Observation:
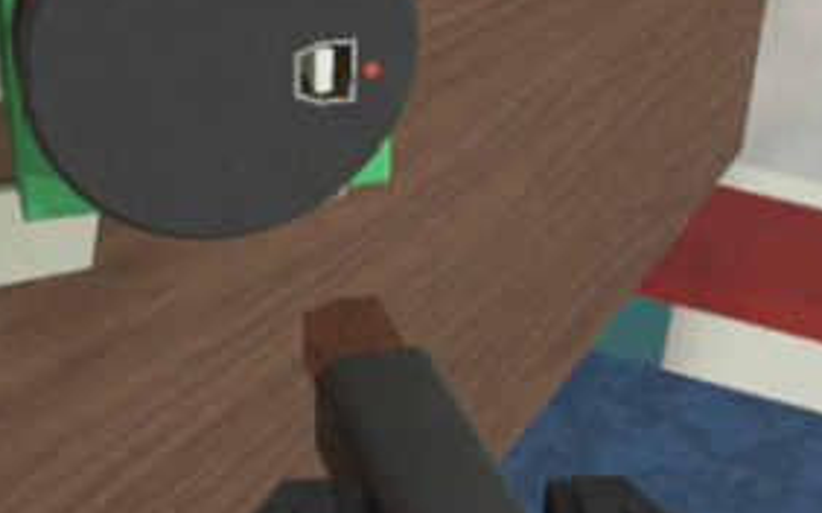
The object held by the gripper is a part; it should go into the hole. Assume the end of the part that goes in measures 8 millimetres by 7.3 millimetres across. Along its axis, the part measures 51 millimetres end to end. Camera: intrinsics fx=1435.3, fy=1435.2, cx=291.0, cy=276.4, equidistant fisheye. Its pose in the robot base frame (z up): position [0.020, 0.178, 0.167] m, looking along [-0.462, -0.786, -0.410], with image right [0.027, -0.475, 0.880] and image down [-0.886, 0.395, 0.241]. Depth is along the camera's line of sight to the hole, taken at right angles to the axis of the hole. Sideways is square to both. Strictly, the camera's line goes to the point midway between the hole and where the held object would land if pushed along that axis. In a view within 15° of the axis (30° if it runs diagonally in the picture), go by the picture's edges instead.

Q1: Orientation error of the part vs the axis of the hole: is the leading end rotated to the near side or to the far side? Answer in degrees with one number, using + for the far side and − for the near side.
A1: 1

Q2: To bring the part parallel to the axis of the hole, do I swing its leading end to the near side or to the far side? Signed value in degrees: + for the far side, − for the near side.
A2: -1

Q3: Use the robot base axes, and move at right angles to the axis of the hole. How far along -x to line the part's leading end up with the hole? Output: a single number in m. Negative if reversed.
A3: 0.0008

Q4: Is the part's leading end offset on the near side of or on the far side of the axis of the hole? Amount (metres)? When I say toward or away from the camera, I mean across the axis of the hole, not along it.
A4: near side, 0.0098 m

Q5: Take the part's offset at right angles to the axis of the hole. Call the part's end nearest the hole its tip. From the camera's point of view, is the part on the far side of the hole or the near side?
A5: The near side

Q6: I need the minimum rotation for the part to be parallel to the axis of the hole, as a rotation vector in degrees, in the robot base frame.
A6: [0, 0, 0]

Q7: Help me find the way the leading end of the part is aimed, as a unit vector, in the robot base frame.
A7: [0.03, -0.74, -0.67]
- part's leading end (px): [338, 332]
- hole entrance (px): [325, 72]
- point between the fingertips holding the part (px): [453, 498]
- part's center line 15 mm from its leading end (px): [382, 418]
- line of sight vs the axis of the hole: 27°
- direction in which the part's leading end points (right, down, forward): [-0.24, -0.48, 0.84]
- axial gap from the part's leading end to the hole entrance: 0.0690 m
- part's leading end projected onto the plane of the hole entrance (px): [204, 74]
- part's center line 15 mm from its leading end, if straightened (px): [383, 419]
